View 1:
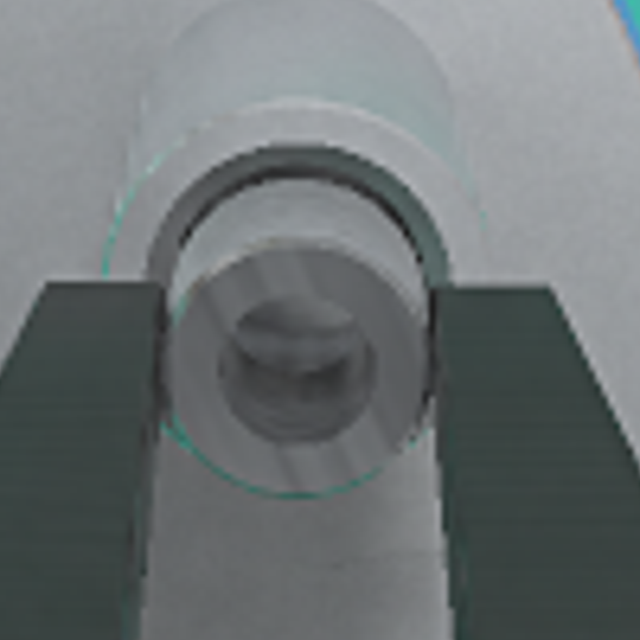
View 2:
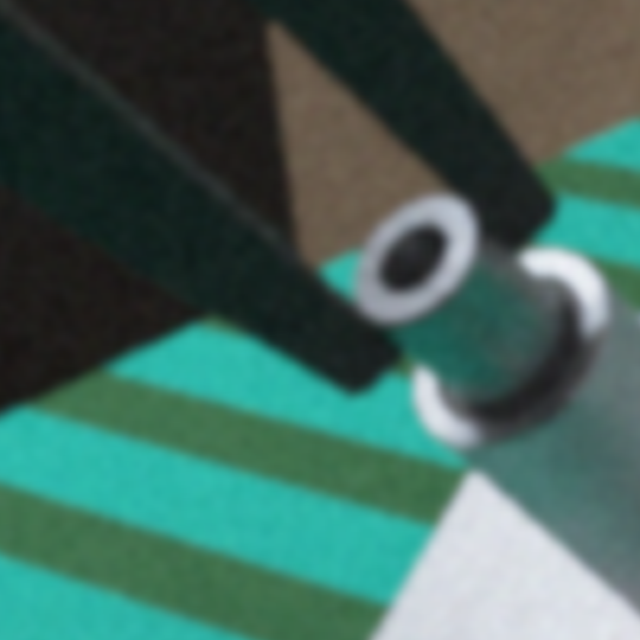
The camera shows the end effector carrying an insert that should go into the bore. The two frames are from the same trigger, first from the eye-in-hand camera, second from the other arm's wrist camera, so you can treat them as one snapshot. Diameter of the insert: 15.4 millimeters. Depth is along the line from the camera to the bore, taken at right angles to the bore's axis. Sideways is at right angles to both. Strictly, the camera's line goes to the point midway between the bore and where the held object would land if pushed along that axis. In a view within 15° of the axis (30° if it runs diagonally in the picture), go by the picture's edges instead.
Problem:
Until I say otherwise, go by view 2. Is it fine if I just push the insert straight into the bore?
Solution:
Yes. It's lined up and straight, so guide it straight in.

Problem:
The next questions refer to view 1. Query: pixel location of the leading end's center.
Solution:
(297, 303)

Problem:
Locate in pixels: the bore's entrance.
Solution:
(298, 294)

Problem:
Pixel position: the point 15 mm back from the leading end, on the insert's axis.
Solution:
(297, 367)

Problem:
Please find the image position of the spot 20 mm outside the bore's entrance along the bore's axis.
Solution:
(297, 380)

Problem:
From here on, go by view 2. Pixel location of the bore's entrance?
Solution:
(509, 347)

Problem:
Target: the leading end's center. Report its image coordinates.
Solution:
(498, 337)

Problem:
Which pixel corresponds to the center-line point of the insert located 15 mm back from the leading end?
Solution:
(418, 262)

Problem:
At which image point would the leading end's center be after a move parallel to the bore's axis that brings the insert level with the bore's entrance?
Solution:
(509, 348)

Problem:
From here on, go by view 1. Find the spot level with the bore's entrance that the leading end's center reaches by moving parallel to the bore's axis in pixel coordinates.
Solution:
(297, 294)

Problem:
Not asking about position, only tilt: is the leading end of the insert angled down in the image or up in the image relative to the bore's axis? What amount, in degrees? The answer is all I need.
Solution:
0.0 deg

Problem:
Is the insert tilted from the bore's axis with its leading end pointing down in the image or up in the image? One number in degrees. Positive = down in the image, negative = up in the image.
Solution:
0.0

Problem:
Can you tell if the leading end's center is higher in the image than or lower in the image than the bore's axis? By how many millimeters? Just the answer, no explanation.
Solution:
0 mm

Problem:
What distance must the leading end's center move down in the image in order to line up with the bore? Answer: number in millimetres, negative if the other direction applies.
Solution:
0
